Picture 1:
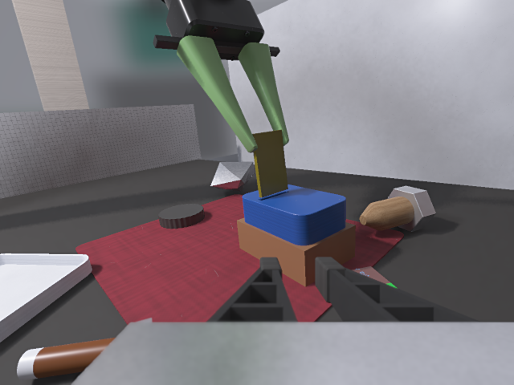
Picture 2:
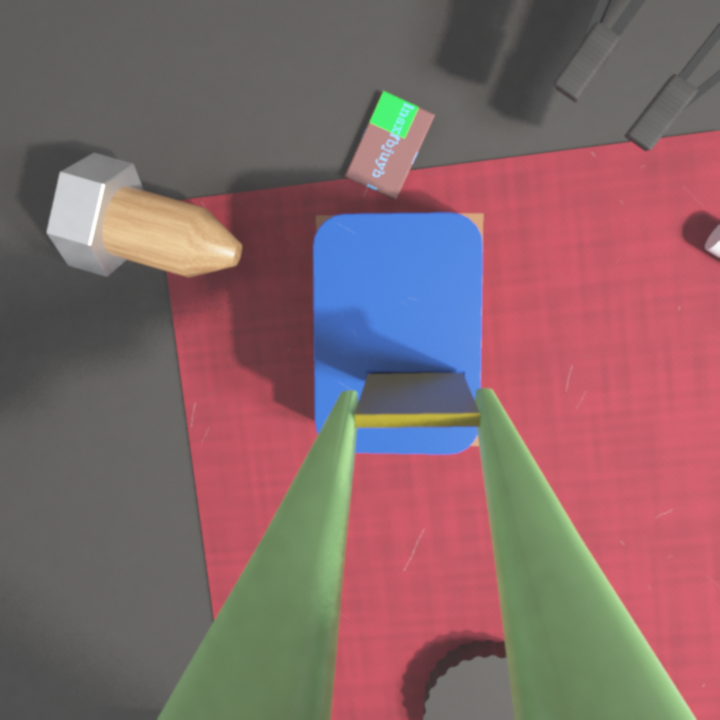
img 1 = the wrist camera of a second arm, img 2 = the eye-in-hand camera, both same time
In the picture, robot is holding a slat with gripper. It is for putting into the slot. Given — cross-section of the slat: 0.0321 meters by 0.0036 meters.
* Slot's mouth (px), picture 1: (274, 195)
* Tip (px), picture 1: (274, 193)
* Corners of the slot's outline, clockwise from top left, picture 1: (258, 199), (285, 190), (288, 191), (261, 200)
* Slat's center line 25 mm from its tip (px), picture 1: (270, 165)
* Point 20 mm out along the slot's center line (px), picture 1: (272, 173)
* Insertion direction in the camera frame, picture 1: [0.09, 0.96, 0.28]
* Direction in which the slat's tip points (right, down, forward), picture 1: [0.14, 0.96, 0.23]
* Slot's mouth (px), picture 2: (415, 378)
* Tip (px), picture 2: (415, 378)
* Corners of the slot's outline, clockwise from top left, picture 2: (367, 371), (463, 372), (462, 384), (367, 383)
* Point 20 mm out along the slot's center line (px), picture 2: (415, 386)
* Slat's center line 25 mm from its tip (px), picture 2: (415, 395)
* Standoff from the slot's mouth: 2 mm
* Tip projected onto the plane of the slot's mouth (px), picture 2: (415, 377)
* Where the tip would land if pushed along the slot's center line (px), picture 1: (274, 195)
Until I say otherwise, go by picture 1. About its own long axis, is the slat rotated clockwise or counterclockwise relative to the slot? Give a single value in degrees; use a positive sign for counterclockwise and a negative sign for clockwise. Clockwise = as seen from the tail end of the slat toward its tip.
1.3
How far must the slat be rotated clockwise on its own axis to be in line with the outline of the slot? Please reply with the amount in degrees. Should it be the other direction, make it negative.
1.3
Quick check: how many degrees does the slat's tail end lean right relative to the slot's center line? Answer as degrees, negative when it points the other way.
-3.0
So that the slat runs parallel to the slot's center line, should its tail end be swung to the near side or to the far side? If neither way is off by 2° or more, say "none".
Near side
